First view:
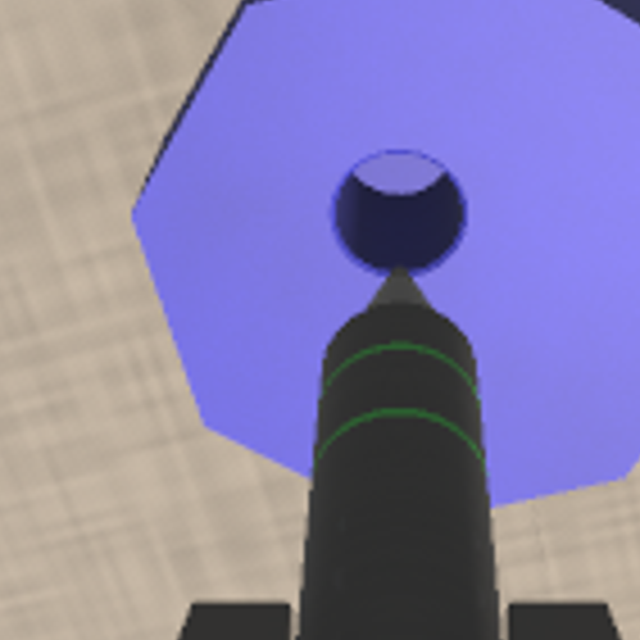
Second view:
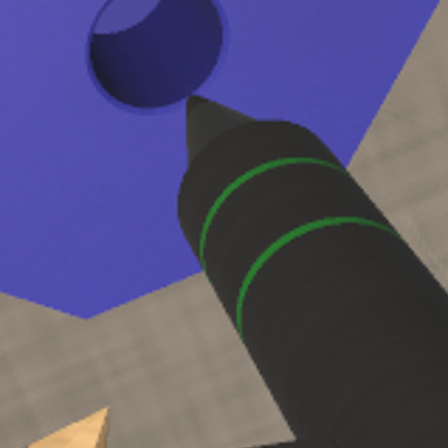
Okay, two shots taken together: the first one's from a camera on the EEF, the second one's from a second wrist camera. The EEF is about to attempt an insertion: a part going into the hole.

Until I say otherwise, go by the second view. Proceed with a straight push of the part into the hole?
Yes. It's lined up and straight, so push it straight in.
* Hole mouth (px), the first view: [398, 215]
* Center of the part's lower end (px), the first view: [399, 272]
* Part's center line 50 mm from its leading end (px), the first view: [399, 474]
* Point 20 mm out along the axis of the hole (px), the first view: [399, 272]
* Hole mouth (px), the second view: [157, 46]
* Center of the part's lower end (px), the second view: [193, 100]
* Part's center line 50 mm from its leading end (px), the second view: [320, 289]
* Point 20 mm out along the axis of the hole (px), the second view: [193, 100]
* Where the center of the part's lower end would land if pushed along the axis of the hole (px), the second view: [157, 46]
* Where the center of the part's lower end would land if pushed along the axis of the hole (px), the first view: [399, 214]
